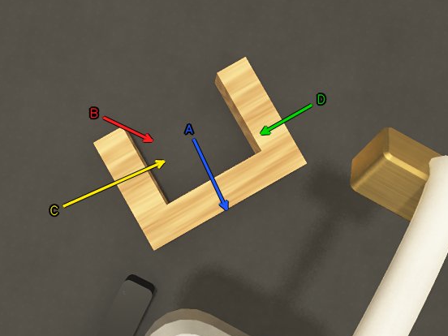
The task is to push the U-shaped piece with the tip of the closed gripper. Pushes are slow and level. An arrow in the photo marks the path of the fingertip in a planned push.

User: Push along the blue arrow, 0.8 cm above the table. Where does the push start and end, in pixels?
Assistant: From (193, 139) to (226, 208)

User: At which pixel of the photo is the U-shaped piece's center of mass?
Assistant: (206, 166)

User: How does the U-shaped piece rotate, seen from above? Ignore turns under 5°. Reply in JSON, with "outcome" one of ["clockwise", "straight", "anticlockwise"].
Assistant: {"outcome": "straight"}
